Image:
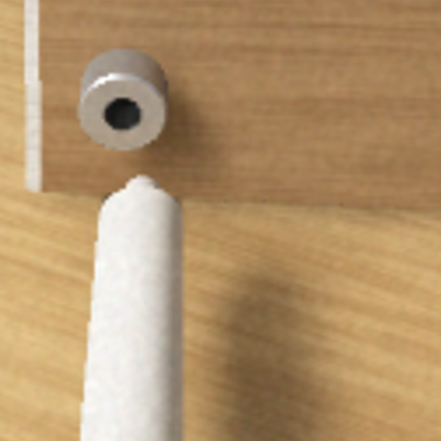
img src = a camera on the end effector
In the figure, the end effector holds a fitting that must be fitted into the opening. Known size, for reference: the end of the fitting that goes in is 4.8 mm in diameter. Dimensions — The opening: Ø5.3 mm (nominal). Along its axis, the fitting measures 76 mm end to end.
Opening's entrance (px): (122, 114)
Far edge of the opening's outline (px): (121, 130)
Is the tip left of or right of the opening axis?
Right
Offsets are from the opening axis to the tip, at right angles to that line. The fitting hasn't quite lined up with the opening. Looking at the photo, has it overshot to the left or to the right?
It has overshot to the right.
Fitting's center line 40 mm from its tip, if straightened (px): (134, 385)
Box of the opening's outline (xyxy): [104, 99, 140, 130]
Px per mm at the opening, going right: 6.8
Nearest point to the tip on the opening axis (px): (117, 187)
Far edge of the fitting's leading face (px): (141, 205)
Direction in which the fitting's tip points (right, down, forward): [0.03, -0.56, 0.83]
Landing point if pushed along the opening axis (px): (146, 117)
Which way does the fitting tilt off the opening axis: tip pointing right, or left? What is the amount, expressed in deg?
0 degrees
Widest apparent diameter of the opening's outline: 36 px
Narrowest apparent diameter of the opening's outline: 31 px
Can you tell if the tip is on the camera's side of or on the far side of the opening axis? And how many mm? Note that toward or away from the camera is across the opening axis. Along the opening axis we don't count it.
Far side, 0.3 mm
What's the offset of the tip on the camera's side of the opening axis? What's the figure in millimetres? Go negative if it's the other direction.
-0.3
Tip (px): (142, 190)
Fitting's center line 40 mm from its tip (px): (134, 385)
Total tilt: 0 degrees
